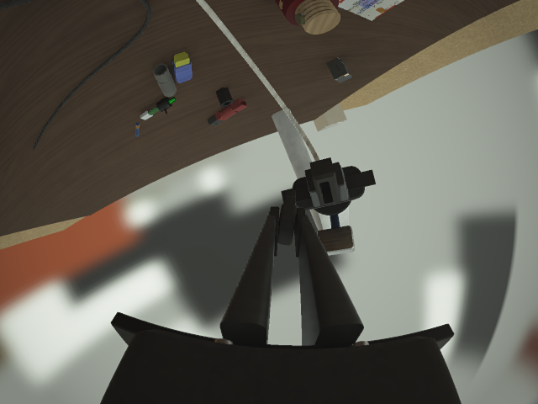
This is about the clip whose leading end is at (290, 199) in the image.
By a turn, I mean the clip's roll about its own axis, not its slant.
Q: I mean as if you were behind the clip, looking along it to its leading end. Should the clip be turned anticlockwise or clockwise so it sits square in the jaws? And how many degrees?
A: 0.1° clockwise
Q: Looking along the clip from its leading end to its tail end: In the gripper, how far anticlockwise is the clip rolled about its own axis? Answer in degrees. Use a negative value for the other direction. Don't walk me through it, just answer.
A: -0.1
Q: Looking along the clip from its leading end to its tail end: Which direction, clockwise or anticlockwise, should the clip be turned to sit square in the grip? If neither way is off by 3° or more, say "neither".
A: neither
